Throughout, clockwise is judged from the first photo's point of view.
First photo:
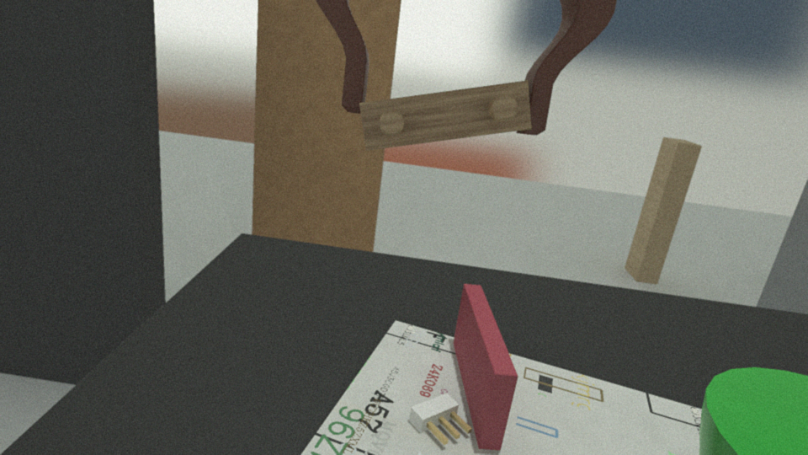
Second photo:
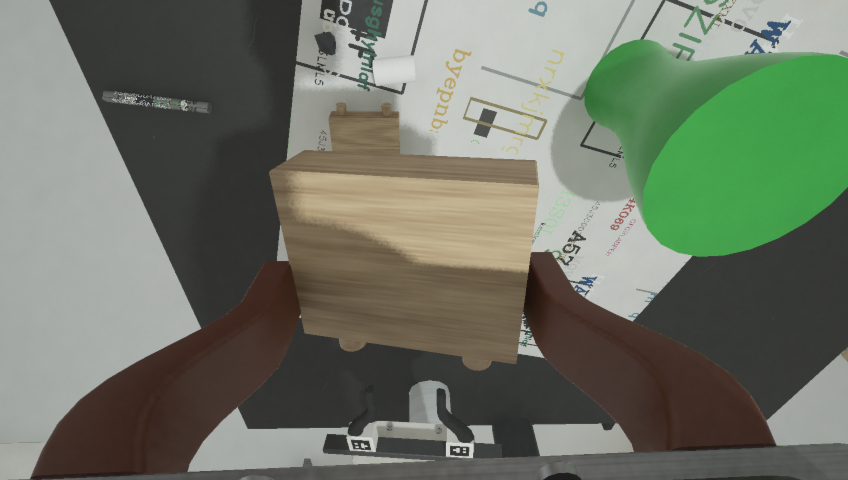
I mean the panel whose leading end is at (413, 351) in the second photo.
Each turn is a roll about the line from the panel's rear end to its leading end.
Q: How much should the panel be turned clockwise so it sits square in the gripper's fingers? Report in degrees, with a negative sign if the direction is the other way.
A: 14.3
